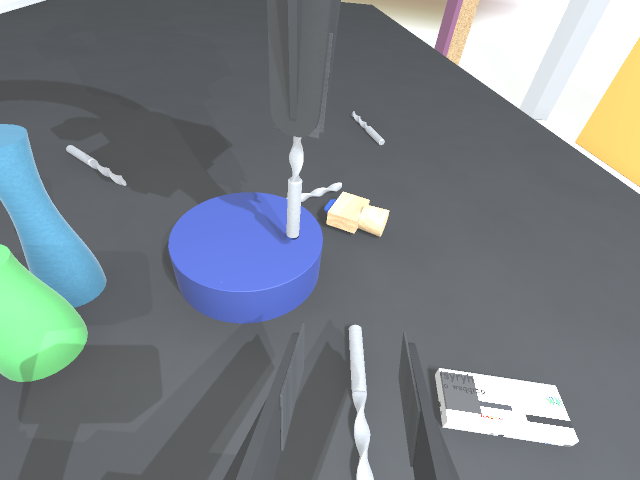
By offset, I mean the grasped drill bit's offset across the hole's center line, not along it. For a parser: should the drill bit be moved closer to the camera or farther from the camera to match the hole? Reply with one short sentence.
It should be moved farther from the camera.
